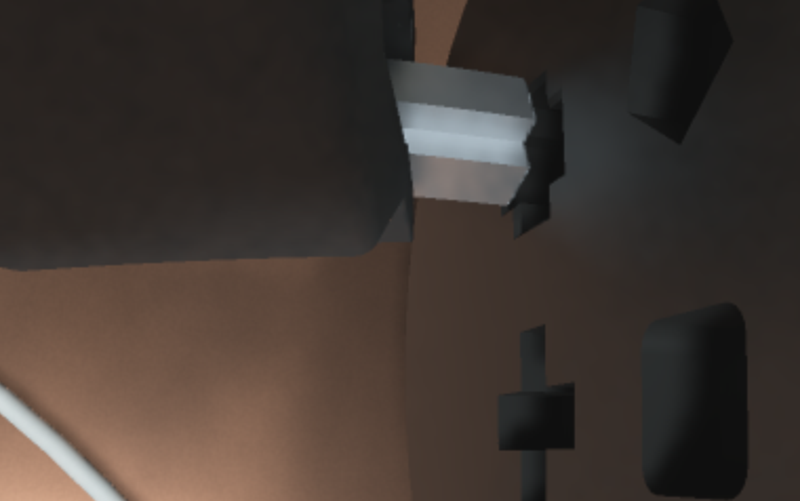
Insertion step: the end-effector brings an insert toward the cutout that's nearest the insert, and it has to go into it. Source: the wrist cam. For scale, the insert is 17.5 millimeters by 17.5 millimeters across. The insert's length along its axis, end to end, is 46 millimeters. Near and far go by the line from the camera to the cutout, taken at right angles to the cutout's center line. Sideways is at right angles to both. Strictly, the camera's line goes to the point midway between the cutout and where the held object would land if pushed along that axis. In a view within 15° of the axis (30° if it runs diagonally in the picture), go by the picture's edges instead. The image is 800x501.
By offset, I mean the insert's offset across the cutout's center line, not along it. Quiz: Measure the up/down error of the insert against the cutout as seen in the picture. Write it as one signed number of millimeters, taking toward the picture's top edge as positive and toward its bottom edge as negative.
+1.7 mm
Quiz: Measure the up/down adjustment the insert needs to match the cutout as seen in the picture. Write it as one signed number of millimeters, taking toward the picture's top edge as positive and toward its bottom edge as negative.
-1.7 mm
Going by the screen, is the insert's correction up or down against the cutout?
The correction is down on the screen.
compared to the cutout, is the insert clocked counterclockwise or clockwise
counterclockwise
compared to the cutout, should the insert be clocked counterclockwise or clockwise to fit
clockwise
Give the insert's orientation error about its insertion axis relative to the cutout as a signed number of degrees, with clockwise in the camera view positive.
-24°
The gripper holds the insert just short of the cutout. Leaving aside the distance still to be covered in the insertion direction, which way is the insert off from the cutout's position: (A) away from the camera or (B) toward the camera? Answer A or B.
A
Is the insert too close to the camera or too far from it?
Too far
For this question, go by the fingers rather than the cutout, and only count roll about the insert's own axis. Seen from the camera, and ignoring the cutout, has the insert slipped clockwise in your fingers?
No
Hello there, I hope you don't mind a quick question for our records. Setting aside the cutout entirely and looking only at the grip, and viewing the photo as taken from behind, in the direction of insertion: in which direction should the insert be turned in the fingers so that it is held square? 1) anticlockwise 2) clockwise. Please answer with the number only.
2
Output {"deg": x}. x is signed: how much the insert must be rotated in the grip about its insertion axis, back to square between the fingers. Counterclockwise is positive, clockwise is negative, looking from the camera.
{"deg": -24}
